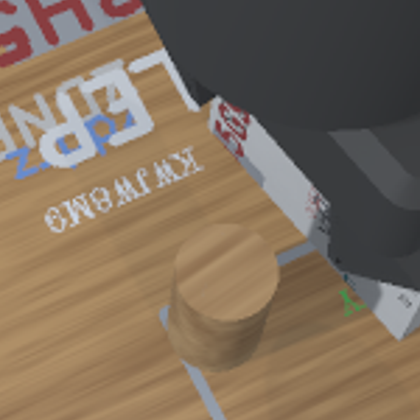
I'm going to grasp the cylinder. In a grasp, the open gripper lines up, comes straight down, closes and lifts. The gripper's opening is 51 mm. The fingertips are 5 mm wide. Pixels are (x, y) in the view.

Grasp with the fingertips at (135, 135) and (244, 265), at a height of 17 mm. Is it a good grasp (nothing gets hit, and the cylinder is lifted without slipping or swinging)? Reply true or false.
false
